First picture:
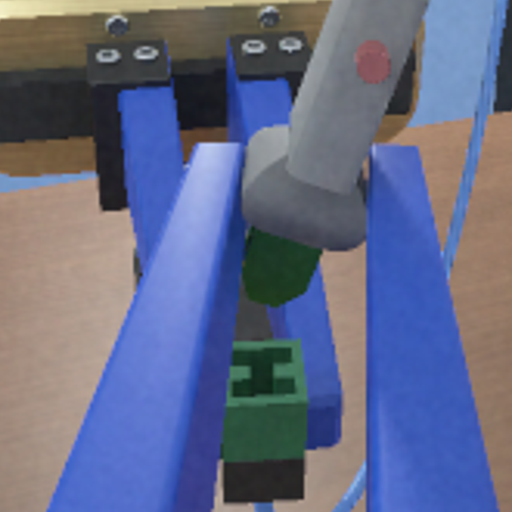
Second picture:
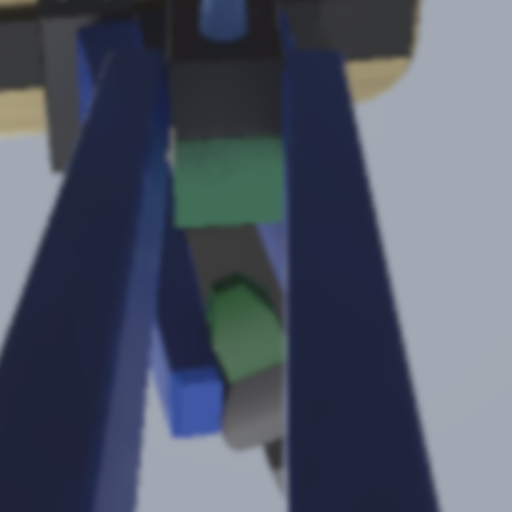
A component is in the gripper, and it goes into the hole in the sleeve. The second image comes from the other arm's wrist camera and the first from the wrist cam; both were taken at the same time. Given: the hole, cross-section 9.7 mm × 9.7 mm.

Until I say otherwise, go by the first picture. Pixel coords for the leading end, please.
[262, 296]

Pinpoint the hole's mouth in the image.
[262, 371]

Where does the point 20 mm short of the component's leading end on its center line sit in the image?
[311, 171]

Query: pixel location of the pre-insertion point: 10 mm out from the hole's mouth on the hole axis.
[262, 325]

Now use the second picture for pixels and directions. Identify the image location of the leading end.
[226, 283]

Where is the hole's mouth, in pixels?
[227, 189]

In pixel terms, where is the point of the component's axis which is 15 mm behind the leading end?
[263, 368]

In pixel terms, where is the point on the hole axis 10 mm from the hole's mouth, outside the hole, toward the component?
[229, 250]

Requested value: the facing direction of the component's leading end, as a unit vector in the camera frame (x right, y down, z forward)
[-0.34, -0.84, -0.42]

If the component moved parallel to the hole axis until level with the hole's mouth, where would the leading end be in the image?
[223, 165]

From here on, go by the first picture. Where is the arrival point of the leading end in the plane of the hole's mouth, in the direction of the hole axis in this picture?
[261, 396]

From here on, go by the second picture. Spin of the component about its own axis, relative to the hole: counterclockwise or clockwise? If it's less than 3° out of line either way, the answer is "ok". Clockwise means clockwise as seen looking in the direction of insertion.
clockwise

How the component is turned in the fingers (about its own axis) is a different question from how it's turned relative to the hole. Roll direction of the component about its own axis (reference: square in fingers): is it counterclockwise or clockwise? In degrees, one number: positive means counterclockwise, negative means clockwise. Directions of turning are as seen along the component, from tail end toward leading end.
2

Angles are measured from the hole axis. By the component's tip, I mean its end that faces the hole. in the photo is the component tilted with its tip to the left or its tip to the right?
left

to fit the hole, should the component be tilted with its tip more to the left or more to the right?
right

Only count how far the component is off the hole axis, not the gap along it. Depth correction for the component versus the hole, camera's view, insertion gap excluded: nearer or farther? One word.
nearer

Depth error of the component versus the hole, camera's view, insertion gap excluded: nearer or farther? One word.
farther

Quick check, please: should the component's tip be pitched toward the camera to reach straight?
Yes

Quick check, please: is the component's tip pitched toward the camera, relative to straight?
No

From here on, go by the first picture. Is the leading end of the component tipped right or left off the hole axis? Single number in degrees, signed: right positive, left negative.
-18

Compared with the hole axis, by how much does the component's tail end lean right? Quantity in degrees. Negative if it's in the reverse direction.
18
